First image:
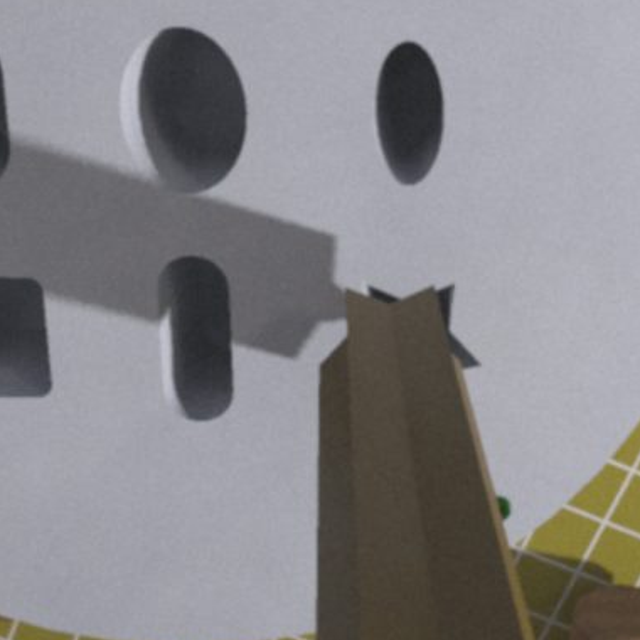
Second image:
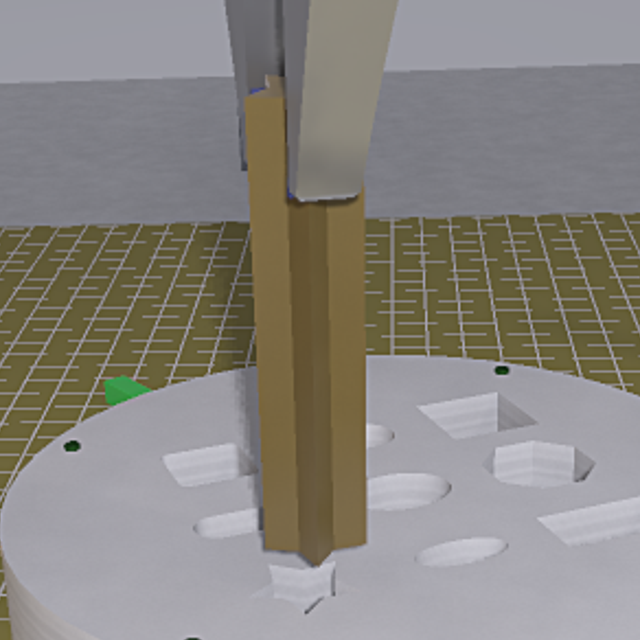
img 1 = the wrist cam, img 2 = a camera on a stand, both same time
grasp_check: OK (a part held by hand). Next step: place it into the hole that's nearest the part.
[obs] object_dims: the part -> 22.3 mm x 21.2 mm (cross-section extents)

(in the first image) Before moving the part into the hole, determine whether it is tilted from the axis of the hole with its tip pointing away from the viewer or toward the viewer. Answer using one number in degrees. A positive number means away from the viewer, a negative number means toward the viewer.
-1
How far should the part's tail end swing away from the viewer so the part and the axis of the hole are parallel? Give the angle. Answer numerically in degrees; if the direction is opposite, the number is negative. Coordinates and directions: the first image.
-1
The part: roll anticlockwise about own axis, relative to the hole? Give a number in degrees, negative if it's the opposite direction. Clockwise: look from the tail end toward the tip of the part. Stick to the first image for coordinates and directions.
0
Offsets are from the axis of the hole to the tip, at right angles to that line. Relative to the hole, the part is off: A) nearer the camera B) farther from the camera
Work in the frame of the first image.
A
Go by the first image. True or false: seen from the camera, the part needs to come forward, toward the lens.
False
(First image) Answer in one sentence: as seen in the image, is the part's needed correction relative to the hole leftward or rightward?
Its needed correction is rightward.
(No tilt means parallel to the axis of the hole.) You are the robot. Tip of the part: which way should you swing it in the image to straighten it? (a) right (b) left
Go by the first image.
a
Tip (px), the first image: (389, 342)
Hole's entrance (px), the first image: (408, 342)
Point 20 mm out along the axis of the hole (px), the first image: (403, 392)
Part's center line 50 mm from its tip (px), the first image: (413, 516)
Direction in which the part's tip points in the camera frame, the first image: [-0.11, -0.31, 0.95]
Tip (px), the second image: (315, 537)
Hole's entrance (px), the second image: (304, 585)
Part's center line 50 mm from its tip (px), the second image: (309, 334)
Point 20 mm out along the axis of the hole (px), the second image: (300, 504)
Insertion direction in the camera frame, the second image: [0.04, 0.91, 0.42]
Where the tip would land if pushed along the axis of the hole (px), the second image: (316, 576)
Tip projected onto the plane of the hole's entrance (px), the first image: (392, 319)
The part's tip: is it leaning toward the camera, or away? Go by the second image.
away
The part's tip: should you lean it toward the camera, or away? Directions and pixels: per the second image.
toward
